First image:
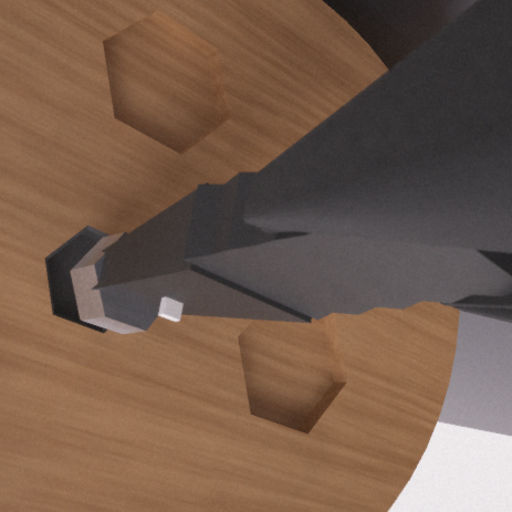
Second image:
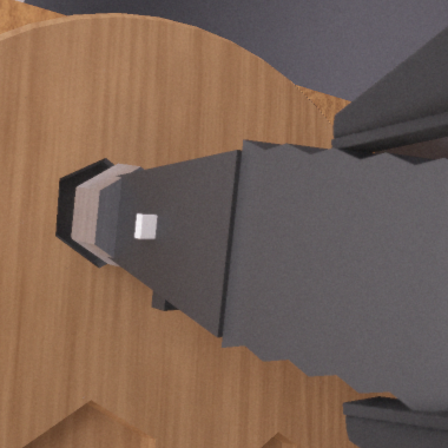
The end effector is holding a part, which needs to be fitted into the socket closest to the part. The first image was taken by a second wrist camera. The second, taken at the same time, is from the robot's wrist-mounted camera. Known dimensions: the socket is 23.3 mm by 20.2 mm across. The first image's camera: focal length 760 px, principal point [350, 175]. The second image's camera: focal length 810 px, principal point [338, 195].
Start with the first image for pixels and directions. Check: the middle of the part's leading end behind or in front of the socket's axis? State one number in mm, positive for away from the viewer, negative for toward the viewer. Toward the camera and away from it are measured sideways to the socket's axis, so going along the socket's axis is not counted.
-1

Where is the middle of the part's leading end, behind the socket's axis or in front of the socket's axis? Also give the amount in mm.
In front, 1 mm

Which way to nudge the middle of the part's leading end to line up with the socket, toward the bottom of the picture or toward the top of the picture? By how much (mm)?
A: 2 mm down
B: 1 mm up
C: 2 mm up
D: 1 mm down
C

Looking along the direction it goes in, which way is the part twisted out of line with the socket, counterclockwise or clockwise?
It's twisted 5° counterclockwise out of line.

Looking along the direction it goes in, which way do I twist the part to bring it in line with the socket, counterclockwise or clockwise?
Twist it 5° clockwise.

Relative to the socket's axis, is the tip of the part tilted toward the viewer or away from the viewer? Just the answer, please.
Toward

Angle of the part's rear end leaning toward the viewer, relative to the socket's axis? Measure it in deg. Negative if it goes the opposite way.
-12

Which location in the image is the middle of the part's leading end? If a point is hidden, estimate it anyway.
[109, 286]

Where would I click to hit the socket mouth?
[95, 278]

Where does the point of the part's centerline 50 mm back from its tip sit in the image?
[278, 253]

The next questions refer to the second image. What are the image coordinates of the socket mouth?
[102, 212]

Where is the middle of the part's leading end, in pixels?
[110, 213]

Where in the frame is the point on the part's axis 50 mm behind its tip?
[277, 247]

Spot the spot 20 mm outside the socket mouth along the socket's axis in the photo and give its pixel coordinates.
[153, 205]

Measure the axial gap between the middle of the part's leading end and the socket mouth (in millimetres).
7 mm

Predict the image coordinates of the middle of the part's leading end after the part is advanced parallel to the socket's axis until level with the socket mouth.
[93, 215]

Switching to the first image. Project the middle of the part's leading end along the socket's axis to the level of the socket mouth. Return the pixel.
[95, 289]
